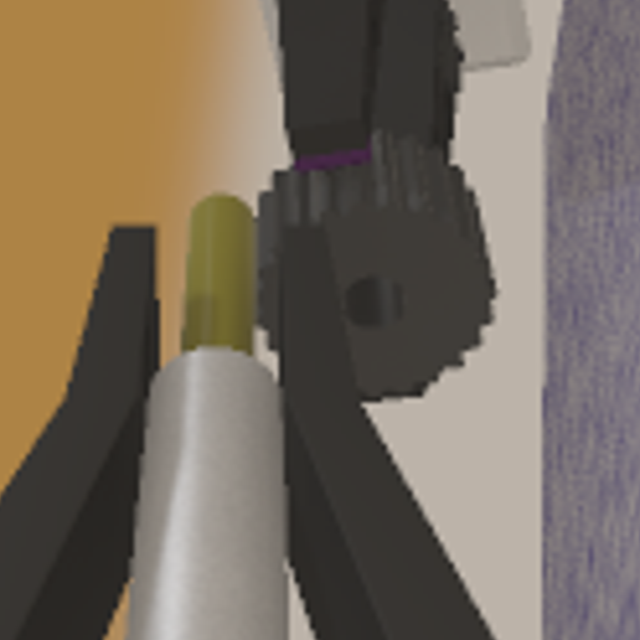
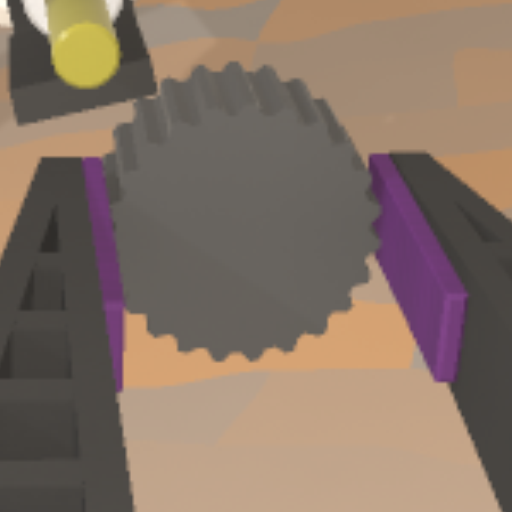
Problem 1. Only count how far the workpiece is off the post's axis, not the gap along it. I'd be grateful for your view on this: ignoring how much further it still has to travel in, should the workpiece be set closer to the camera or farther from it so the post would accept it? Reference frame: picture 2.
closer
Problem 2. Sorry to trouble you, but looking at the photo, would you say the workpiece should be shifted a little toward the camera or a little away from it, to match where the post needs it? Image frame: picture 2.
toward
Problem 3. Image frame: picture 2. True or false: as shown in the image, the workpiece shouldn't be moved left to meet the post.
False
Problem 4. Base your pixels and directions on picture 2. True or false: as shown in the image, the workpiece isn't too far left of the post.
True
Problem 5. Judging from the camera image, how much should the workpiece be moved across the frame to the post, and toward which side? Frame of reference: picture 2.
11.3 mm toward the left
